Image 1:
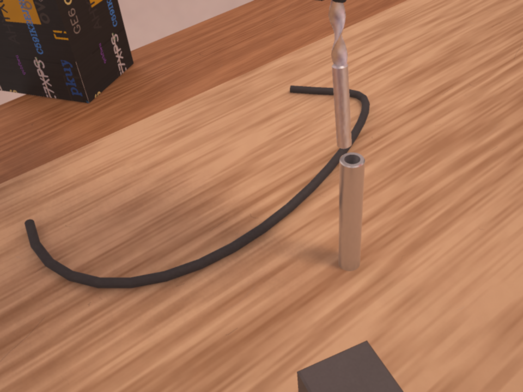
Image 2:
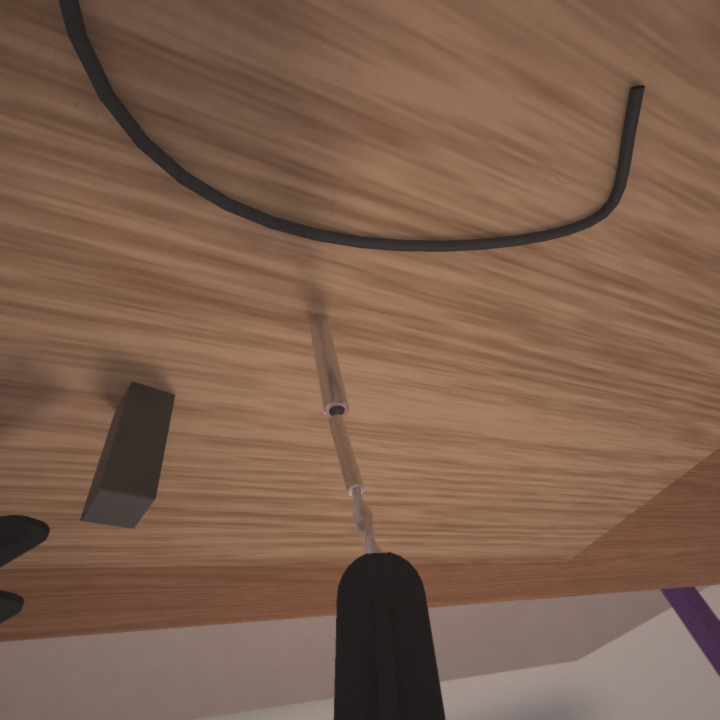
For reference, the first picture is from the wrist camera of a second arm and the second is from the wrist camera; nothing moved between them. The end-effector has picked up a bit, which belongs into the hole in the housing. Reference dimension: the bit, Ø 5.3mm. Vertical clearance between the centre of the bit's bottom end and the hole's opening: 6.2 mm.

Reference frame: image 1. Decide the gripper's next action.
Tilt the bit's rear end 4 degrees to the right and 5 degrees nearer to the camera, pivoting on its leading end. Shift the bit 3 mm to the right. Then slide it straight in.
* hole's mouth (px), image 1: (352, 159)
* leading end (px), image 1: (344, 145)
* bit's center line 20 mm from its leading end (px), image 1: (341, 95)
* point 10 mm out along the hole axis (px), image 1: (352, 136)
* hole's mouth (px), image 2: (336, 410)
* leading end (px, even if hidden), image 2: (335, 419)
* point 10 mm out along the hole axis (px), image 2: (341, 432)
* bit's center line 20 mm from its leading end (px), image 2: (347, 462)
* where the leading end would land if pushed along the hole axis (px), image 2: (333, 406)
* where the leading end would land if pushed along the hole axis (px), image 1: (344, 159)
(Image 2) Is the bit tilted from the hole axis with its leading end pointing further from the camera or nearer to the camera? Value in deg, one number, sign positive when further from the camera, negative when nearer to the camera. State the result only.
5
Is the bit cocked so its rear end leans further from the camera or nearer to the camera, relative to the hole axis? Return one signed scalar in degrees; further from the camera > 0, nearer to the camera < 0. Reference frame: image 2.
-5
